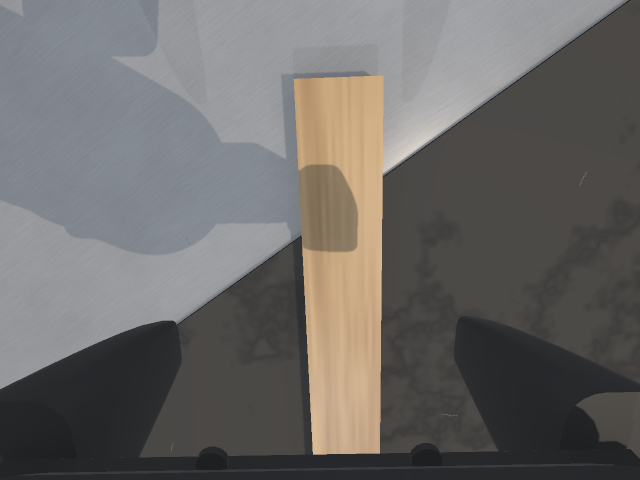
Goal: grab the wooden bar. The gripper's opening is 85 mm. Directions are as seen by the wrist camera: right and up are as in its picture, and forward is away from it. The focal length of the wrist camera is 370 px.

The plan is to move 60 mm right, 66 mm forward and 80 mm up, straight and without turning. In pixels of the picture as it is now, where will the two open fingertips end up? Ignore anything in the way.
(353, 141) and (527, 139)

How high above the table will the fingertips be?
-2 mm

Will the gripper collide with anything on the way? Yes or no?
Yes

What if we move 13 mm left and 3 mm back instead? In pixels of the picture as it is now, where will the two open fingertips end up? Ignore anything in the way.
(131, 345) and (414, 341)

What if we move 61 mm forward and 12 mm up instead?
(228, 281) and (408, 278)
